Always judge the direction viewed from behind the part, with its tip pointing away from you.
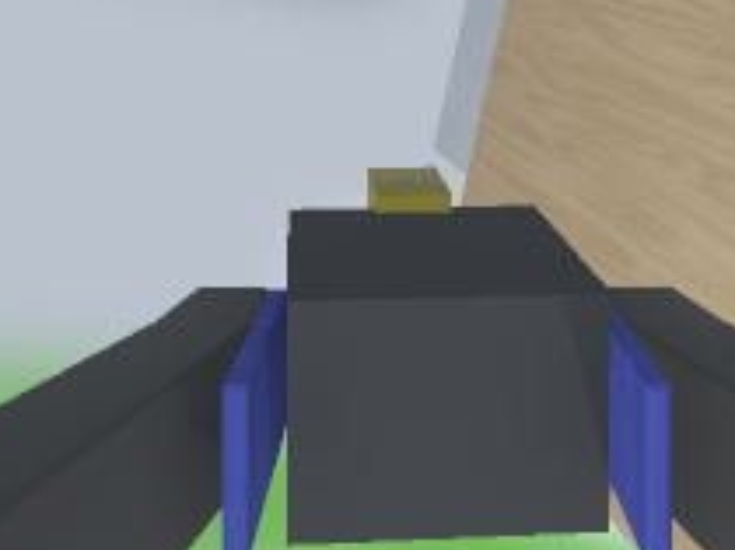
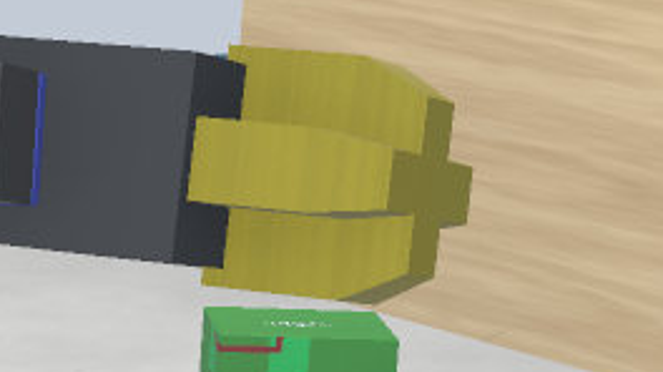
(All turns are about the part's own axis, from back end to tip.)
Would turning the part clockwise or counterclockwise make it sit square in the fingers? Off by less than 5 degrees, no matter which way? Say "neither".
neither
